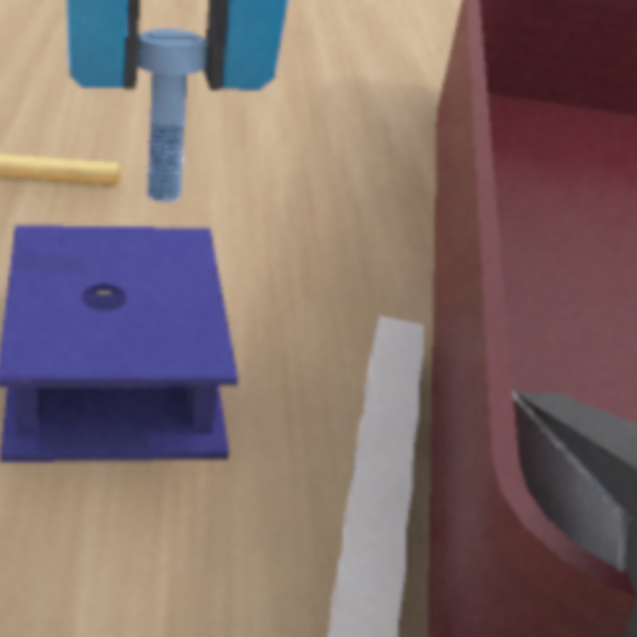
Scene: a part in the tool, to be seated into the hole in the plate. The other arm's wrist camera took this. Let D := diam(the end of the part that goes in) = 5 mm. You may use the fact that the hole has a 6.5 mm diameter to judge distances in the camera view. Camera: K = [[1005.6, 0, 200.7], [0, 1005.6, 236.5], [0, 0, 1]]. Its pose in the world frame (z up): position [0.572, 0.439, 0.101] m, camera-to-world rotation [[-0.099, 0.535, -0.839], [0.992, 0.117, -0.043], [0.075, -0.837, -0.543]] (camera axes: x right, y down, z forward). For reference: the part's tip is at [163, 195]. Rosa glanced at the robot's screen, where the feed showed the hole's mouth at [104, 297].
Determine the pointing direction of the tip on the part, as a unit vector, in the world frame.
[0.11, 0.02, -0.99]

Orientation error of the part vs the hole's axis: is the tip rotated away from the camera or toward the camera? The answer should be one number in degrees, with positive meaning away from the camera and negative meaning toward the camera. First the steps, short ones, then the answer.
Tip at [163, 195]
20 mm back along its center line: [170, 57]
If it were straight, that would be at [172, 63]
The difference has a component of 6.6 px away from the camera
At about 3.04 px/mm, that's 6.6 / 3.04 = 2.2 mm
Its rear end leans asin(2.2 / 20) = 6° that way, so its tip points toward the camera
Answer: -6

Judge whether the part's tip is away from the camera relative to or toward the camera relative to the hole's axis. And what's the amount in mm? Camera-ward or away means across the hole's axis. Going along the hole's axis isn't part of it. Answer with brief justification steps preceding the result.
Tip at [163, 195], hole at [104, 297]
Gap along the axis ≈ 13.2 mm
Pushed straight in, it lands at [158, 271]
Its miss has a component of 27.5 px away from the camera
Scale that way ≈ 4.03 px/mm
Offset = 27.5 / 4.03 = 6.8 mm
Answer: Away, 6.8 mm

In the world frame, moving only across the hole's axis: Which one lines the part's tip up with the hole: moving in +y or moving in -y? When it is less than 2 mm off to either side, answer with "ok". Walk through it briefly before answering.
Move right ≈ -7.7 mm, along [-0.13, 0.99, 0.00]
Move away from the camera ≈ -6.8 mm, along [-0.99, -0.13, 0.00]
y: -7.7 × 0.99 + -6.8 × -0.13 = -6.7 mm
Answer: -y

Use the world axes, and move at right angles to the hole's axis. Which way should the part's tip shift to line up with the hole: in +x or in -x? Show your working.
Move right ≈ -7.7 mm, along [-0.13, 0.99, 0.00]
Move away from the camera ≈ -6.8 mm, along [-0.99, -0.13, 0.00]
x: -7.7 × -0.13 + -6.8 × -0.99 = 7.7 mm
Answer: +x

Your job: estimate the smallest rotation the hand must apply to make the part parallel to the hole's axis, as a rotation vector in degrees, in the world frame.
[-1, 6, 0]

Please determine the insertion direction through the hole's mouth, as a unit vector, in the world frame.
[0.00, 0.00, -1.00]

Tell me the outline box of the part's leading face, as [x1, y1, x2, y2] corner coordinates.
[146, 188, 180, 202]

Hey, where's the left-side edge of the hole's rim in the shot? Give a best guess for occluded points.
[81, 296]

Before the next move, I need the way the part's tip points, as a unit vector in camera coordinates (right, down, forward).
[-0.06, 0.89, 0.45]
